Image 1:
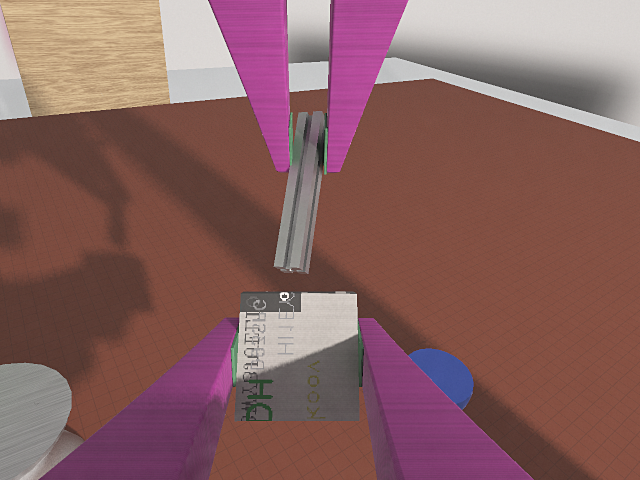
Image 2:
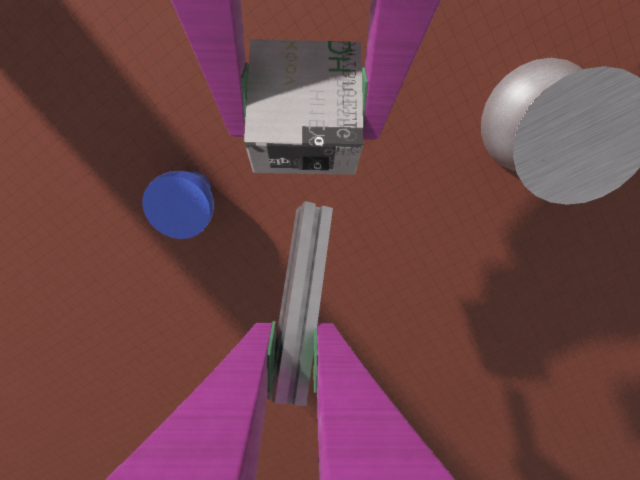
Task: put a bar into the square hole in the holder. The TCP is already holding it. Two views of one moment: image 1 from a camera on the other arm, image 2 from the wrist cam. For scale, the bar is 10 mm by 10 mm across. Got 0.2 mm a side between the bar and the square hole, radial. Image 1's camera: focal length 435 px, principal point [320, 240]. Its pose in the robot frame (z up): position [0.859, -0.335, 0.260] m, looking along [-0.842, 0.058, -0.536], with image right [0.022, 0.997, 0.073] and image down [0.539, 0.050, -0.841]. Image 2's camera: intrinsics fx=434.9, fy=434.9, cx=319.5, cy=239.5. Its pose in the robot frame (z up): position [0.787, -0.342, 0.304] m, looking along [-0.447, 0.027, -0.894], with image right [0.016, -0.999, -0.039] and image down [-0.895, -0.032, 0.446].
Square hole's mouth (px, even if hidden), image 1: [290, 296]
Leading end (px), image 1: [291, 270]
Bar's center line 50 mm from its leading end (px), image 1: [309, 149]
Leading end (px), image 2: [314, 208]
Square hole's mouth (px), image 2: [314, 163]
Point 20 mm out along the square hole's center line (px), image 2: [313, 221]
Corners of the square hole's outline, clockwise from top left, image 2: [298, 156], [330, 156], [329, 170], [298, 169]
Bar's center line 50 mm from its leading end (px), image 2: [292, 355]
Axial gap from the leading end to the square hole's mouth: 11.5 mm
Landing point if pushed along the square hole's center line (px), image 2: [314, 178]
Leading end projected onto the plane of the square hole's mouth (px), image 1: [290, 301]
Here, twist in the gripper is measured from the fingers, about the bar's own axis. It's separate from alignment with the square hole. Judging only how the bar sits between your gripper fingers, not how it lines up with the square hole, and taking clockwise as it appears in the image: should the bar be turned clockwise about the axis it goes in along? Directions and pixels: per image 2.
No
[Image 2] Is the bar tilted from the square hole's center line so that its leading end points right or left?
Right
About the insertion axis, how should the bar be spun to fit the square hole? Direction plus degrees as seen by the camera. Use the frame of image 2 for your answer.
CCW 19°
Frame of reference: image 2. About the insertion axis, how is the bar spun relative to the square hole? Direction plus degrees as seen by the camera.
CW 19°
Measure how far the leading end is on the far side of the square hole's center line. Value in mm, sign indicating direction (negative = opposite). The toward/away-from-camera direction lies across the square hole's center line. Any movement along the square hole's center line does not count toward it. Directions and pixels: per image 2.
11.9
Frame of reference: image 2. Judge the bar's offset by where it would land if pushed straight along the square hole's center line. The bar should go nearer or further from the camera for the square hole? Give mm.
Nearer, 11.9 mm.
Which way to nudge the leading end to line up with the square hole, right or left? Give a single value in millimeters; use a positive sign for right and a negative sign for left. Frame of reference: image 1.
-0.2
